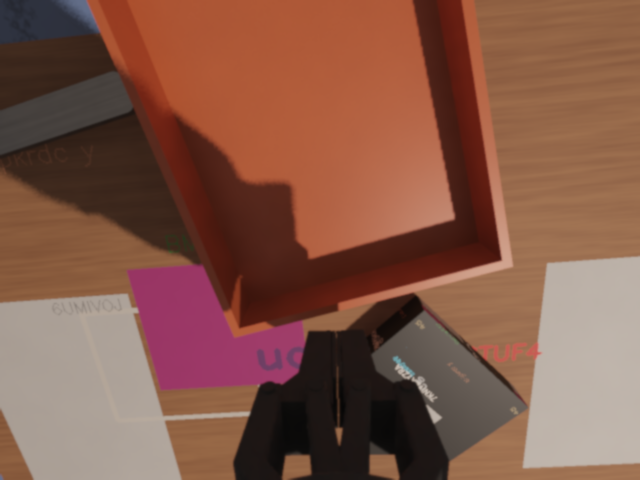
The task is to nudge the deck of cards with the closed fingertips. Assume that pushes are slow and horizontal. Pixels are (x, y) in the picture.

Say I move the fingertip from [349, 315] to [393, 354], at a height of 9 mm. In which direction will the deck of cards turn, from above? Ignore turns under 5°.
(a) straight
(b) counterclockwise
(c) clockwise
a
